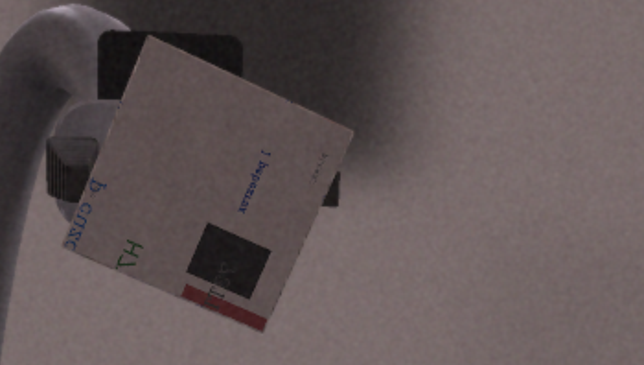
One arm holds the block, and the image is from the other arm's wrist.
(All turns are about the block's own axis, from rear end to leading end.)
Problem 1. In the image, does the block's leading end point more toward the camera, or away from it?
toward
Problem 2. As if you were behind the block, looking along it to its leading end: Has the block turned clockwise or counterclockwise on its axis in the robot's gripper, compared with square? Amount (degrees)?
23° counterclockwise
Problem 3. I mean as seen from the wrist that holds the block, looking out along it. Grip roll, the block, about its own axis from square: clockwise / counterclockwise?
counterclockwise
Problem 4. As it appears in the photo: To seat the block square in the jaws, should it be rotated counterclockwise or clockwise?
counterclockwise
